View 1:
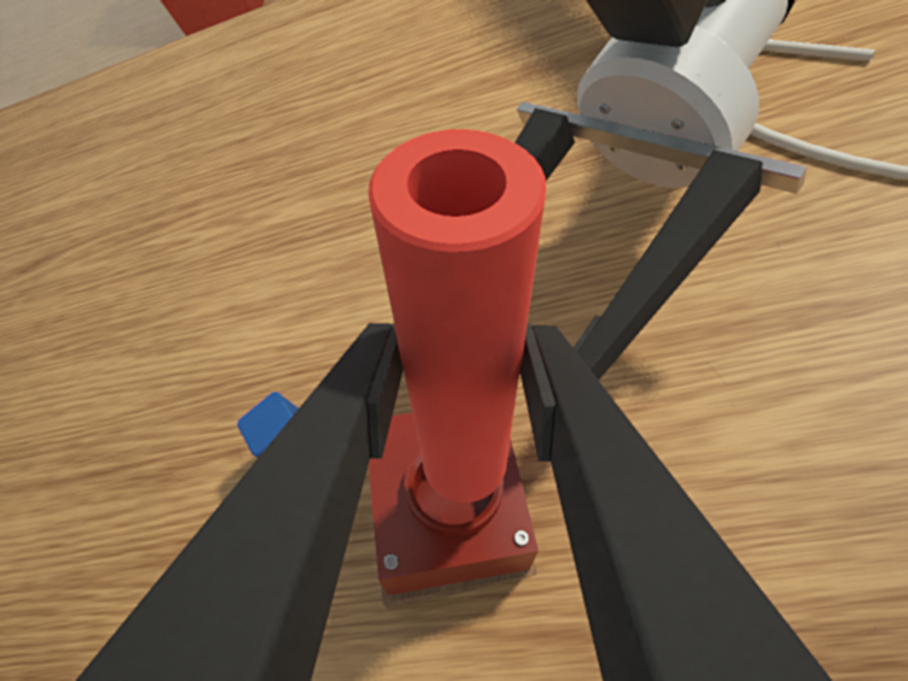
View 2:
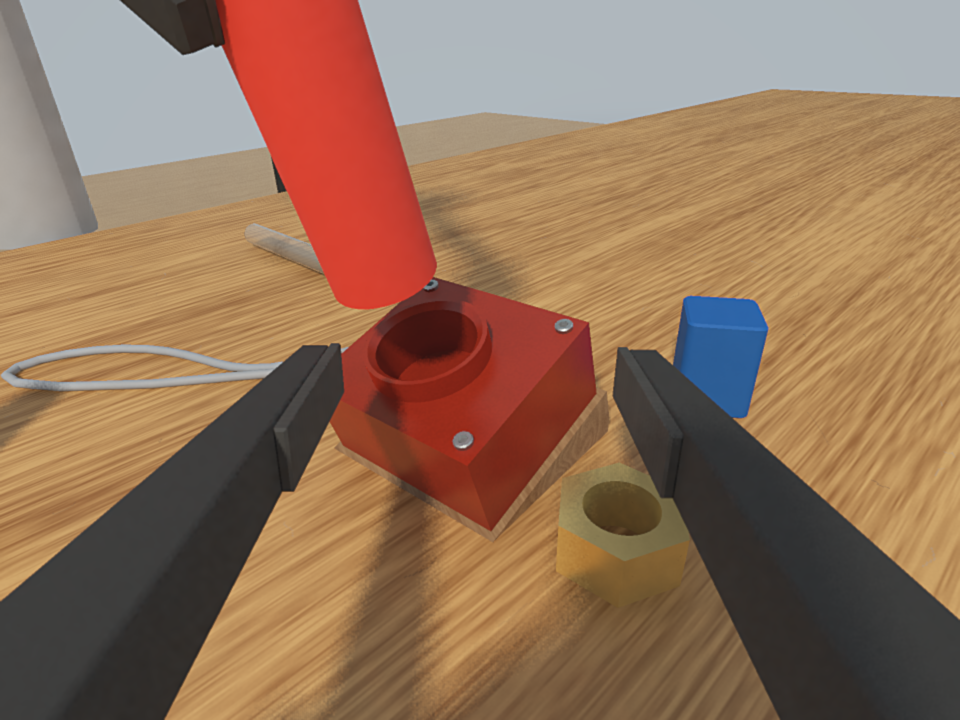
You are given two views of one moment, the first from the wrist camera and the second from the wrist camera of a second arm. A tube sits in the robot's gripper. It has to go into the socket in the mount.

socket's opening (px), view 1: (453, 481)
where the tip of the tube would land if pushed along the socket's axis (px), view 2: (410, 343)
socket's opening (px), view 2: (424, 338)
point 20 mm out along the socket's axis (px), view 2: (405, 285)
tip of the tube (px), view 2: (384, 276)
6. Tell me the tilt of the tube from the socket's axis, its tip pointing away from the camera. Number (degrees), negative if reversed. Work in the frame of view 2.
-1.3
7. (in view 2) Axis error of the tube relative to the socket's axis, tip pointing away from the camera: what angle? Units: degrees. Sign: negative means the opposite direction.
-1.3
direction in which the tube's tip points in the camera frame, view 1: [0.03, 0.55, 0.83]
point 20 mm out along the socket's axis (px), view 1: (453, 462)
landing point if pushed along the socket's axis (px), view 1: (464, 485)
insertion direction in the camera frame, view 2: [0.22, 0.71, 0.67]
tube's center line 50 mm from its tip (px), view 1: (462, 395)
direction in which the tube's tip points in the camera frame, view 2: [0.22, 0.73, 0.65]
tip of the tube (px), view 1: (464, 461)
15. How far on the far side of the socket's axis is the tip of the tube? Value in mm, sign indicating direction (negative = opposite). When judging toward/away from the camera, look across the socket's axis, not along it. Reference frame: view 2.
0
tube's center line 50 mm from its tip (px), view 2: (314, 88)
